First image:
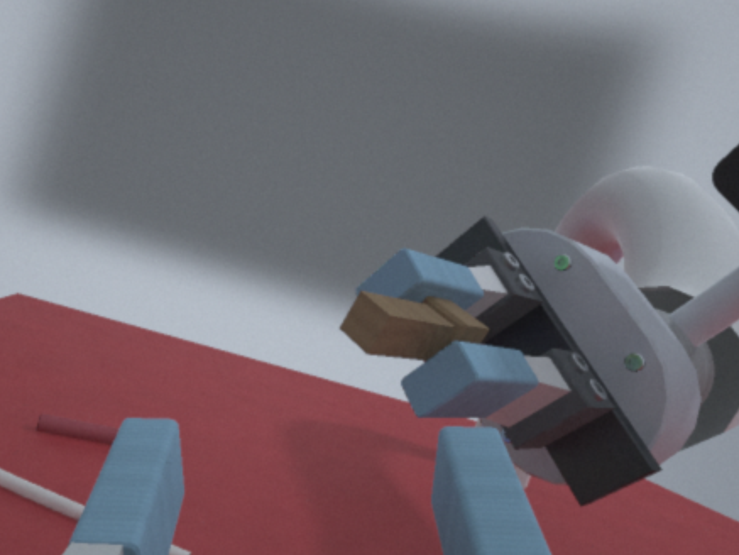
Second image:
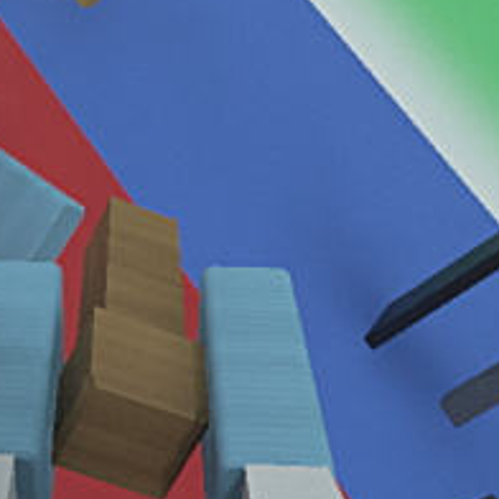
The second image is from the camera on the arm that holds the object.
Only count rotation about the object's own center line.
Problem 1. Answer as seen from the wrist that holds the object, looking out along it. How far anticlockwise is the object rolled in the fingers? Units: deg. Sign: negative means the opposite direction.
-22
